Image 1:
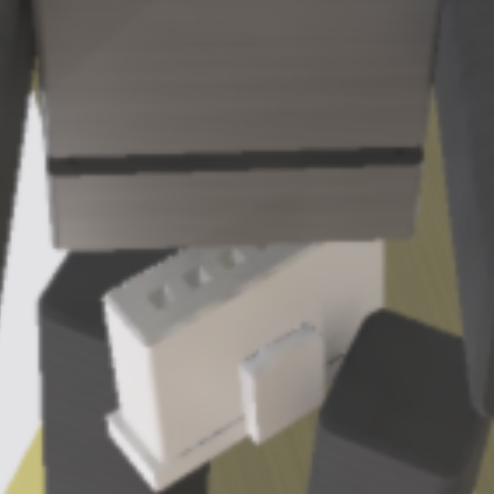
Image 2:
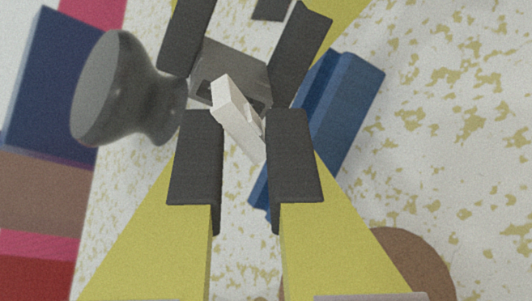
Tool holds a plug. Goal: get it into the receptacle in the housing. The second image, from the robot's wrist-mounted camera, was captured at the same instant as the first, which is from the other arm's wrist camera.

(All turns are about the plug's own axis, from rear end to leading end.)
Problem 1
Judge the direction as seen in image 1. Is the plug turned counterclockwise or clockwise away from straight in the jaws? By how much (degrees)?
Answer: Clockwise, 30.9°
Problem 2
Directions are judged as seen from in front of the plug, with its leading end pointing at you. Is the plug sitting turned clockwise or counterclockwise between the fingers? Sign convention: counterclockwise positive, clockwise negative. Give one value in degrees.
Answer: -30.9
